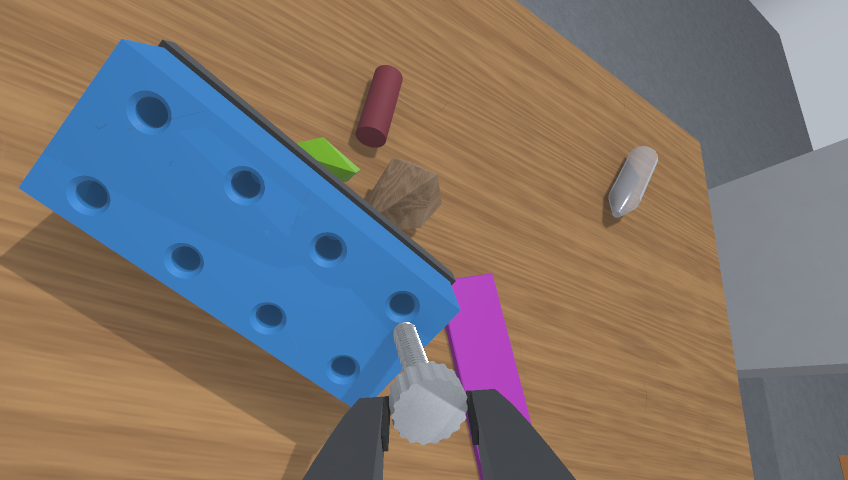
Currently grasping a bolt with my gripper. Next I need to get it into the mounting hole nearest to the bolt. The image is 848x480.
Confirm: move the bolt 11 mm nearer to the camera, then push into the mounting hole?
Not yet. Swing the bolt's back end 6 deg to the left, pivoting on its tip. Then make that move, and guide it straight in.
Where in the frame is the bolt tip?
(404, 332)
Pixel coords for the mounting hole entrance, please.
(402, 307)
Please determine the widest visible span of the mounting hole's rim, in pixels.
26
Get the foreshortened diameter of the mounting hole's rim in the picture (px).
23
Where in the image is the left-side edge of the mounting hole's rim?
(389, 308)
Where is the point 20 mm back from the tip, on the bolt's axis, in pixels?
(413, 358)
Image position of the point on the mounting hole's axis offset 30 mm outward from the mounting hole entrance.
(406, 346)
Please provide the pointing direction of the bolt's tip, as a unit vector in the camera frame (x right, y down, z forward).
[-0.20, -0.30, 0.93]
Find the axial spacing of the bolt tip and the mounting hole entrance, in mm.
2
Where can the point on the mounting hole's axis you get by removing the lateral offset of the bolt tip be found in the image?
(402, 308)
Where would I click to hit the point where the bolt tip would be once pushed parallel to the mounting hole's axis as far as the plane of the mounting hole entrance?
(404, 330)
